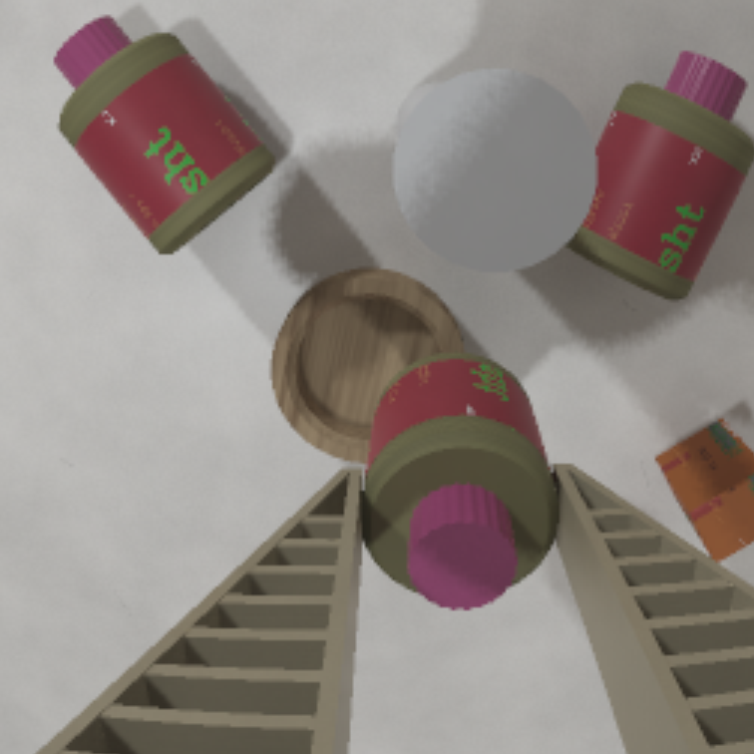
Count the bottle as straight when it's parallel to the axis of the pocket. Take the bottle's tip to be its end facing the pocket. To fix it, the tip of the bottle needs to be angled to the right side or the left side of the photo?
It needs to be angled to the left side.

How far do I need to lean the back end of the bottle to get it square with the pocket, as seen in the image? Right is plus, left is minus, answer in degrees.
2°

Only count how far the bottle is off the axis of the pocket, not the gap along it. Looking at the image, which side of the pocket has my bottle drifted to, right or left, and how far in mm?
Right, 20 mm

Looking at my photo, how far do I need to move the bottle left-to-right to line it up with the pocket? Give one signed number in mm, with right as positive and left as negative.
-20 mm

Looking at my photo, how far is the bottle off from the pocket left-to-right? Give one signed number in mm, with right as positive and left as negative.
+20 mm

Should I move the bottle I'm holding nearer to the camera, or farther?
I should move it nearer.

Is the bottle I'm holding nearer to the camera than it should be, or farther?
It's farther than it should be.

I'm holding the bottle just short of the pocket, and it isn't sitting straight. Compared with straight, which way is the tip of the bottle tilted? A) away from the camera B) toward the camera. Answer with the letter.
B

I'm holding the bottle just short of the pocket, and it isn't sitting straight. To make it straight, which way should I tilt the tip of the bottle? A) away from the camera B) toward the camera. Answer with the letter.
A

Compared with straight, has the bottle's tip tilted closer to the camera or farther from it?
Closer to the camera.
